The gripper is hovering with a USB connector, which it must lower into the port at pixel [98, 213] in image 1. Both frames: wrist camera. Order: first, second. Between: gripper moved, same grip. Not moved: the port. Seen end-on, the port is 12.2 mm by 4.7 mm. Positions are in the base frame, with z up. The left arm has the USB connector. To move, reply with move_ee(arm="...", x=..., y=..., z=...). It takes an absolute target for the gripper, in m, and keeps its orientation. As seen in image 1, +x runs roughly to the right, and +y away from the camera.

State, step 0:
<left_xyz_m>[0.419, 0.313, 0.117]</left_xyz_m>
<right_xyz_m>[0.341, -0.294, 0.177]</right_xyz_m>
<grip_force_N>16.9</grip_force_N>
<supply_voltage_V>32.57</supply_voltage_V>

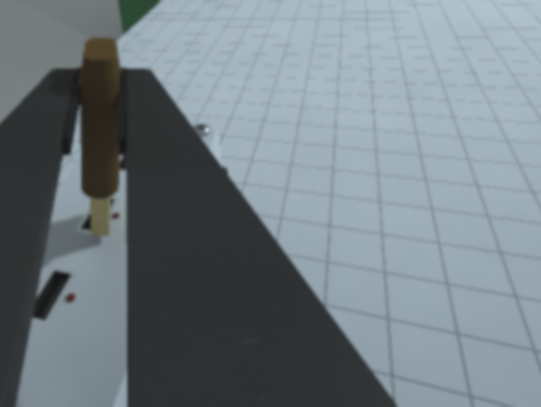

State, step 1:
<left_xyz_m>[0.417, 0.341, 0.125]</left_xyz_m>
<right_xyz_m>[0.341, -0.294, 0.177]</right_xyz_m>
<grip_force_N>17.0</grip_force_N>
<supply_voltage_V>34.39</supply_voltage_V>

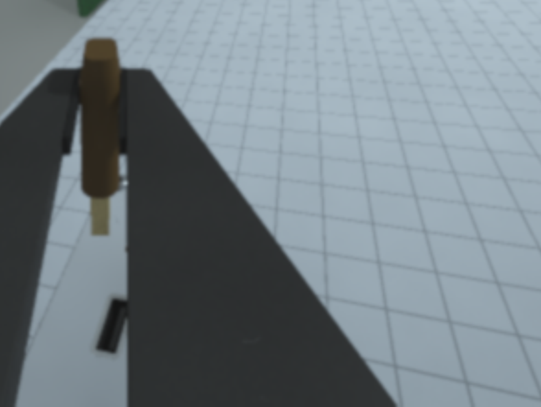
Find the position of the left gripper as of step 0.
[0.419, 0.313, 0.117]
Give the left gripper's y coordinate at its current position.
0.341 m
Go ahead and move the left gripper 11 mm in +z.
move_ee(arm="left", x=0.417, y=0.341, z=0.136)
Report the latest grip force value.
17.0 N
